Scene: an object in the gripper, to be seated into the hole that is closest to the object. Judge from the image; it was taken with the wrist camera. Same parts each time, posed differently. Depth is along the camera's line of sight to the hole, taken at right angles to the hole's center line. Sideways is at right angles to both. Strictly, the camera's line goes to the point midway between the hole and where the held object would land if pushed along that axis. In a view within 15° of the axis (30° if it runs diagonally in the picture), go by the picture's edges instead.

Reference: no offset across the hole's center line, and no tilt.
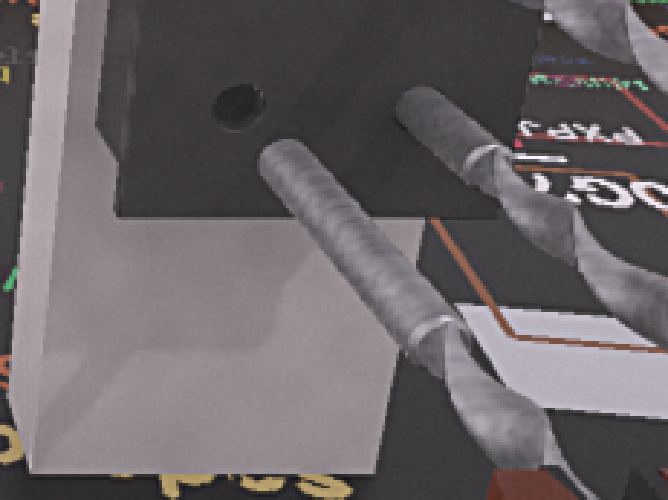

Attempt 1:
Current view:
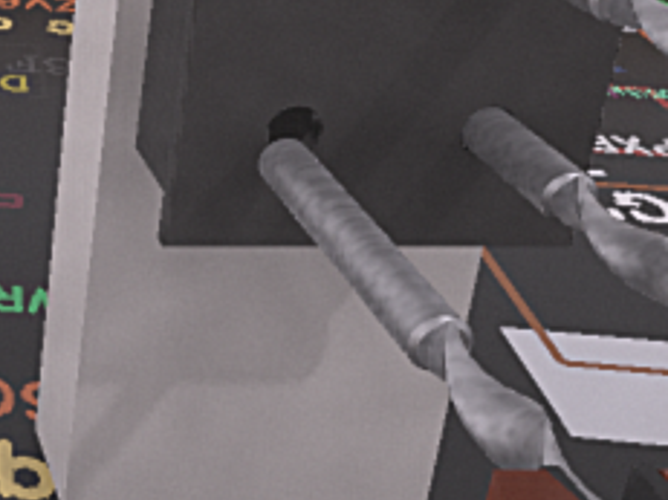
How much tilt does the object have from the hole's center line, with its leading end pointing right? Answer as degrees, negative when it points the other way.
0.0
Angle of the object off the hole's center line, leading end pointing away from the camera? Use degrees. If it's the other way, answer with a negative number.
0.0
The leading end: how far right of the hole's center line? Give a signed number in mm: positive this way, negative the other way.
-3
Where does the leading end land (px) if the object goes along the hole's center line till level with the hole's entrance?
(271, 147)

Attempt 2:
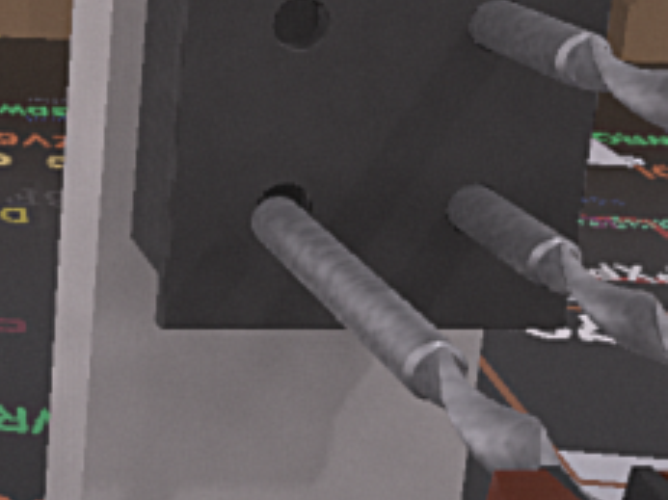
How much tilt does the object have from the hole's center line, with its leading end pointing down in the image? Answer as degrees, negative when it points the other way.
0.0
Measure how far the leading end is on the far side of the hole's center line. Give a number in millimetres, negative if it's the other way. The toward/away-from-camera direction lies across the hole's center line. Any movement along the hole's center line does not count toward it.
-2
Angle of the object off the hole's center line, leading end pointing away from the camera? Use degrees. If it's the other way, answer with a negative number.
0.0
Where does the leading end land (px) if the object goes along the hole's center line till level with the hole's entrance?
(263, 207)
